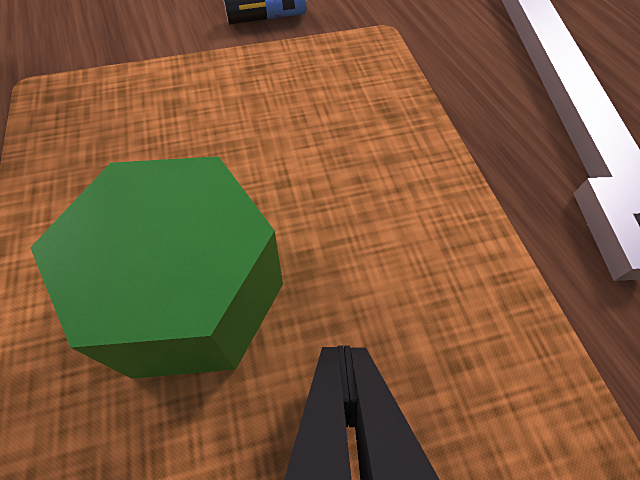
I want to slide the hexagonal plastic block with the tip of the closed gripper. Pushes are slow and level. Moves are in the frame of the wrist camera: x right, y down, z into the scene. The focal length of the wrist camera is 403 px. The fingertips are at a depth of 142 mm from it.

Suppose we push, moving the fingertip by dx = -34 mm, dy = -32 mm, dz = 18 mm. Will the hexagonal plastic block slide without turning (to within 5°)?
No

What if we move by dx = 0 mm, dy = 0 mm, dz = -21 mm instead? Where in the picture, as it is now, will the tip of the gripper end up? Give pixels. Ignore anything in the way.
[347, 376]
